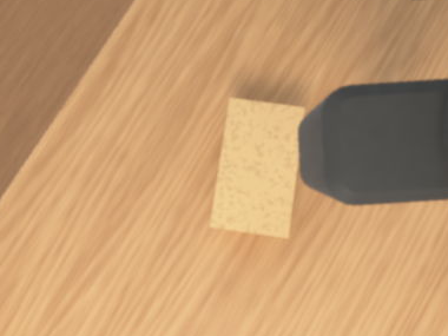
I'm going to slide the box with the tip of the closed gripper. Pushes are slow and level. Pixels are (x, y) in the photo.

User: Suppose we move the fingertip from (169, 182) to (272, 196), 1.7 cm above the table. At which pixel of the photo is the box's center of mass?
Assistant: (258, 169)

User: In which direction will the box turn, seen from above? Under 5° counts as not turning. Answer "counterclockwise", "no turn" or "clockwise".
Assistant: counterclockwise
